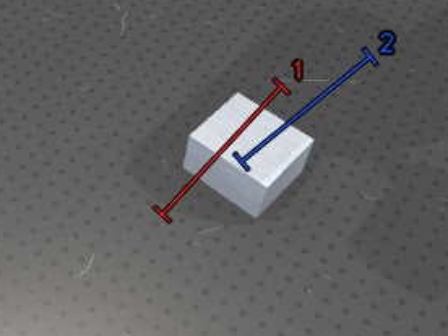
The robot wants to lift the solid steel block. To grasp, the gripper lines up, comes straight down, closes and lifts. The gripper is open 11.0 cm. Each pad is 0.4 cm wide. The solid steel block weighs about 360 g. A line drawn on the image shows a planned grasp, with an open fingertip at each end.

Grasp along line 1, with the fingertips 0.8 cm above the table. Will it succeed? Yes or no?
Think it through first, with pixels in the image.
Open fingertips: (162, 214) and (281, 86)
Way in: clear.
The fingers overlap it by 1.8 cm from their tips.
Width at the pads: 3.9 cm
Once gripped, the pads press on it head-on.
Weight: about 360 g
Center of mass: (246, 154), 1.2 cm horizontally from the middle of where it's gripped
The pads can hold that.
Answer: Yes
